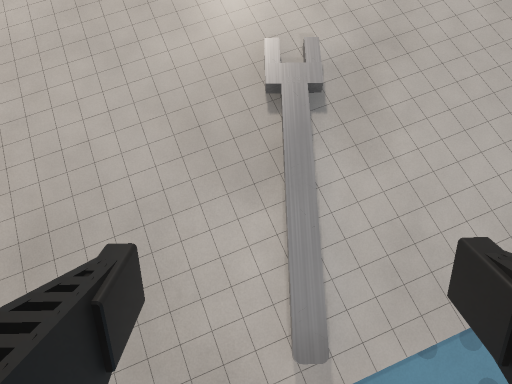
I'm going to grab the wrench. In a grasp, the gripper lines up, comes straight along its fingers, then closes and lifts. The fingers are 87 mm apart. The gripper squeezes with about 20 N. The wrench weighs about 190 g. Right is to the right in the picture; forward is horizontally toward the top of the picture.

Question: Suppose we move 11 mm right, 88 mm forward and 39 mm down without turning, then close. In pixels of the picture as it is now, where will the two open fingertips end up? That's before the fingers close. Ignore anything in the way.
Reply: [212, 102] and [398, 98]

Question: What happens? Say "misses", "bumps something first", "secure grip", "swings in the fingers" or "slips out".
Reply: misses

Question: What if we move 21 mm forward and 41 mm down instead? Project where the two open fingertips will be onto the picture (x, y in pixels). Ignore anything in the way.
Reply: [177, 241] and [393, 237]

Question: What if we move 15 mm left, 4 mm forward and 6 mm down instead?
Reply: [99, 265] and [388, 260]

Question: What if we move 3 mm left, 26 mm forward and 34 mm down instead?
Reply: [167, 224] and [390, 220]

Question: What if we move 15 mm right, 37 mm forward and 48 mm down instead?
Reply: [217, 209] and [417, 205]

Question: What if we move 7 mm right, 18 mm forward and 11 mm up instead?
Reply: [163, 200] and [481, 194]

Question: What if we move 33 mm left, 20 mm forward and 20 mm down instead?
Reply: [70, 228] and [317, 223]

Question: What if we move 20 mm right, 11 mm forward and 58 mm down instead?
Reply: [230, 273] and [431, 270]

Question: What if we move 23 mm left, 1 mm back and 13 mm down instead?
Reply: [81, 284] and [359, 279]
